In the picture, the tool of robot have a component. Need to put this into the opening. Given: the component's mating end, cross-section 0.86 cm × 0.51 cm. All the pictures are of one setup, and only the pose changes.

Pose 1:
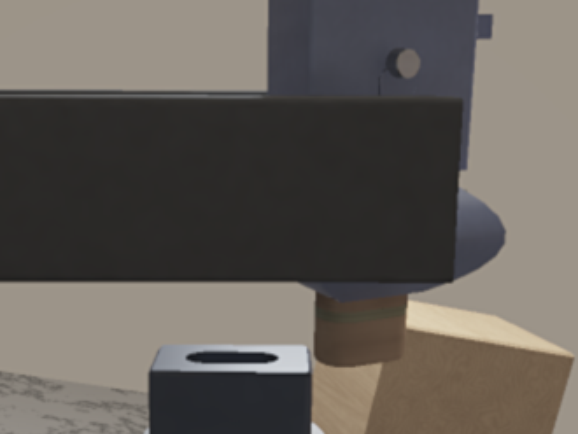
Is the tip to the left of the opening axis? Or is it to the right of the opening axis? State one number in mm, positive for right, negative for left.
+11.7
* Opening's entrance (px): (232, 357)

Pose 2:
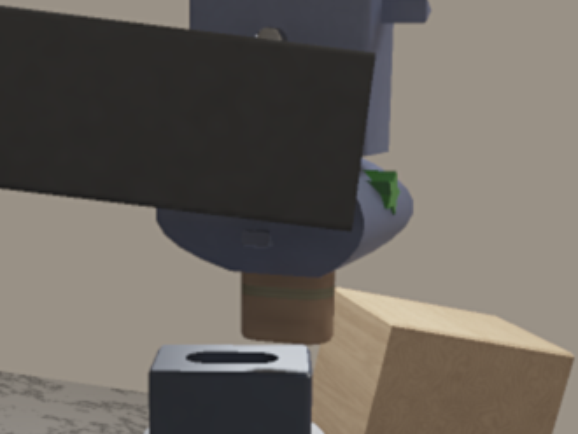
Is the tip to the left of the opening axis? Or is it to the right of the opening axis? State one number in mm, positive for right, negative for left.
+5.1
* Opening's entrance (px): (232, 357)

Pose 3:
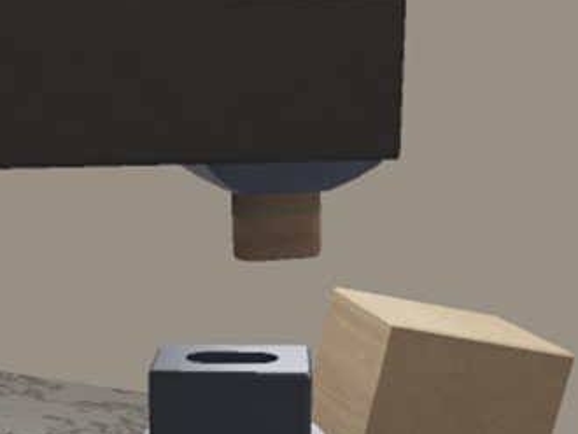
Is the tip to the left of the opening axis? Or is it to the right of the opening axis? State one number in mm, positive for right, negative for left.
+4.2
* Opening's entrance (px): (232, 357)

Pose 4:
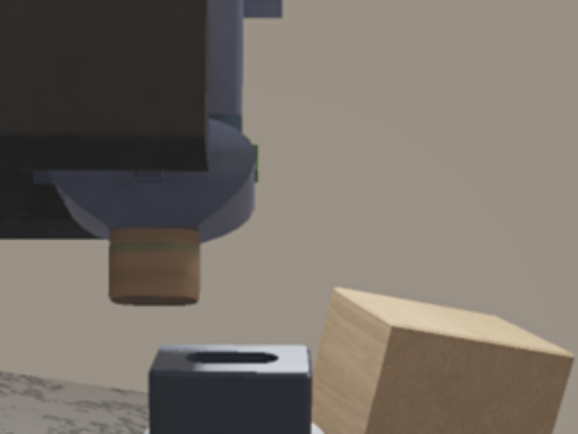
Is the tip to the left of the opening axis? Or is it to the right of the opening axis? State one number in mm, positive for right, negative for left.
-7.3
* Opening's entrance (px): (232, 357)

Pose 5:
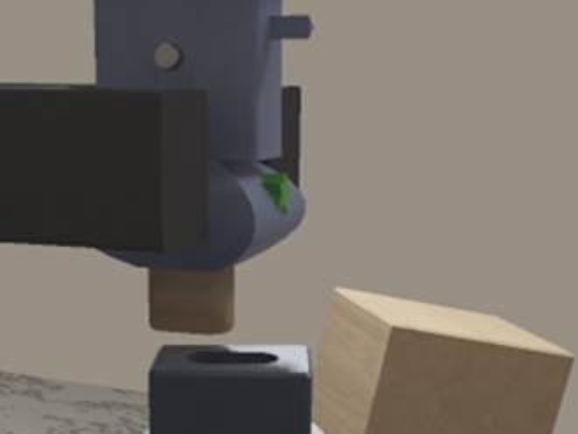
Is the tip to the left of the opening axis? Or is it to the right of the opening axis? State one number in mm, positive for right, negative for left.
-4.0
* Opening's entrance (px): (232, 357)

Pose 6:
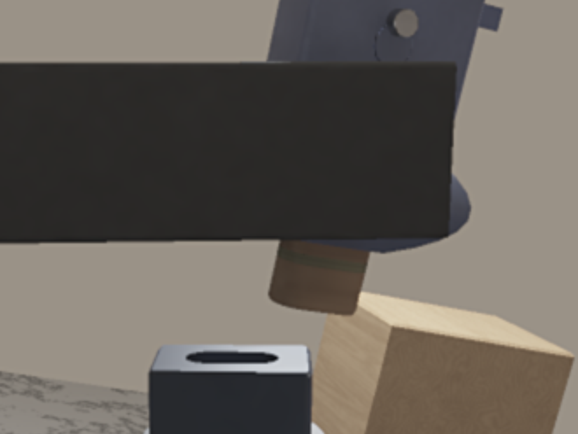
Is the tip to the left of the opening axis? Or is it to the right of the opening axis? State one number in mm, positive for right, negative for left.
+7.4
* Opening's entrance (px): (232, 357)

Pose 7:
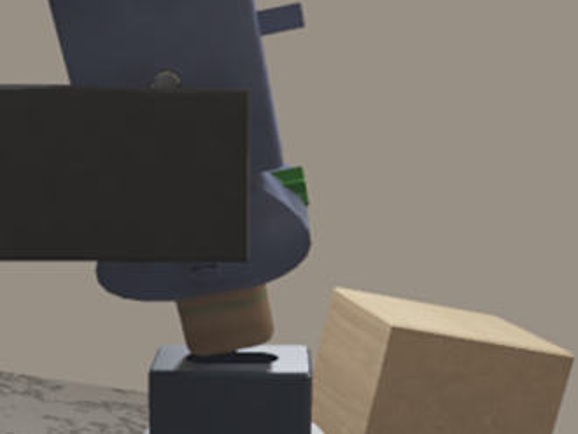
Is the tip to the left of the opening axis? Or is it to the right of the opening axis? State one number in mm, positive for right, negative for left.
-0.1
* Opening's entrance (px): (232, 357)

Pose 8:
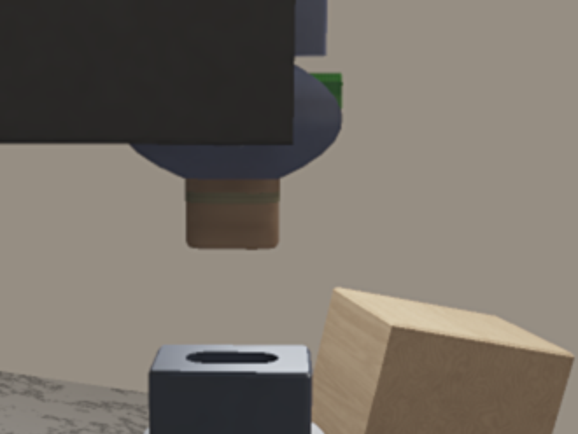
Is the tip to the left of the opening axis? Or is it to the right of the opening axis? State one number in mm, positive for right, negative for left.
0.0
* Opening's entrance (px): (232, 357)
